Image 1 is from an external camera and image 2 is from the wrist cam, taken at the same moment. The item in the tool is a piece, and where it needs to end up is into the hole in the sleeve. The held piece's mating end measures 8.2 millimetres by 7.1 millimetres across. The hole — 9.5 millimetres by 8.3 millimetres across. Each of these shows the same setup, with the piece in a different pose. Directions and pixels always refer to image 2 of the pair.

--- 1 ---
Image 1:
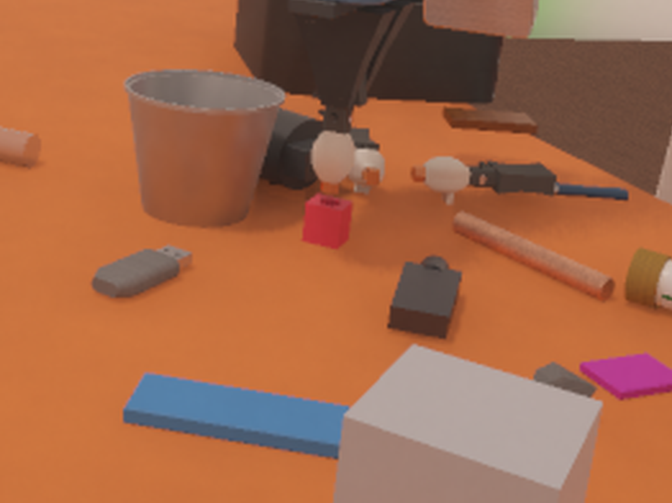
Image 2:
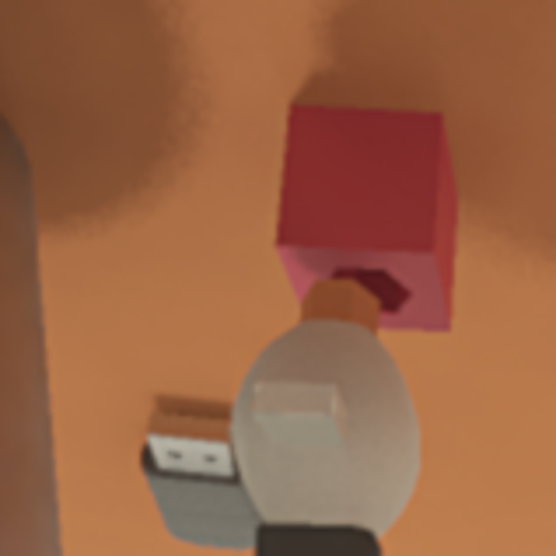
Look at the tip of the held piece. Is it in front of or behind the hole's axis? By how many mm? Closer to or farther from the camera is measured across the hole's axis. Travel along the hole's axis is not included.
3.2 mm in front

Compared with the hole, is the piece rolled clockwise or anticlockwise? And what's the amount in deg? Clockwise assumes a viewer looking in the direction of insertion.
0°

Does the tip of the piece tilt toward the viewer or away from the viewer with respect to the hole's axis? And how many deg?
0°

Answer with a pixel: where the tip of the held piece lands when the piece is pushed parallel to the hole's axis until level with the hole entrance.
(343,270)

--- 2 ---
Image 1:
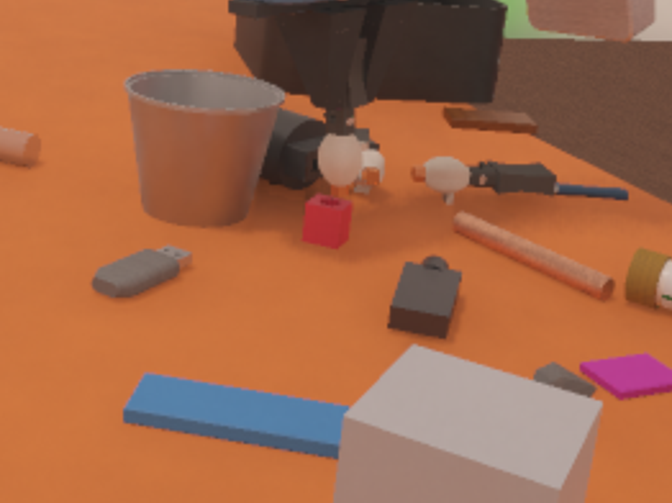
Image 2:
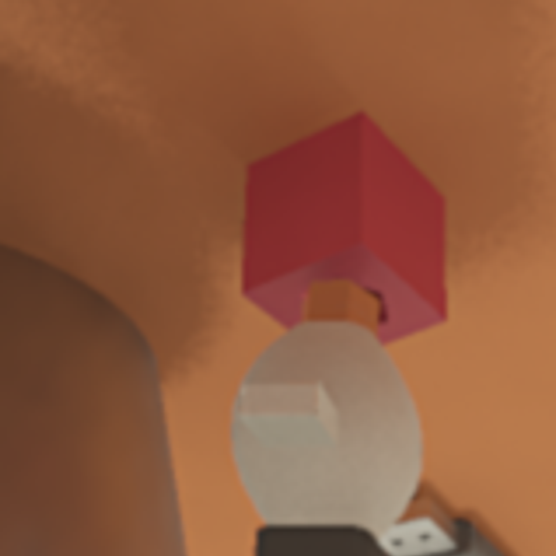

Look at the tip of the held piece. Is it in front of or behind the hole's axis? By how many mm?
5.2 mm in front

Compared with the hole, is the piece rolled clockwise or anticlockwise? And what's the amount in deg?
23° clockwise

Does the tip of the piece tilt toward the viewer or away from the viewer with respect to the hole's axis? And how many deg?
5° toward

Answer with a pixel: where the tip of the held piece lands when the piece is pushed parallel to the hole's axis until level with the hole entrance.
(341,276)

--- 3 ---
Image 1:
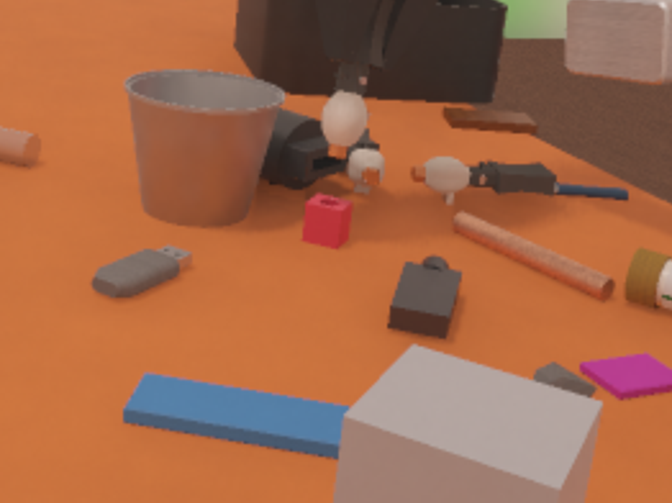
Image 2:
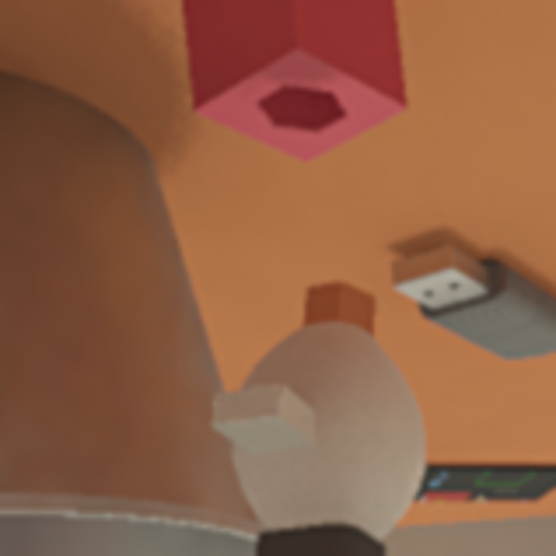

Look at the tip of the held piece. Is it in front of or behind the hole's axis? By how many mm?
0.0 mm

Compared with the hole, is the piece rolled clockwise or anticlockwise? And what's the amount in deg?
17° clockwise

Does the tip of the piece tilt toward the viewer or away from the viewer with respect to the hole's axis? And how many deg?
10° away

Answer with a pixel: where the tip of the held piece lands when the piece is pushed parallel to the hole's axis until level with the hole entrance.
(320,110)
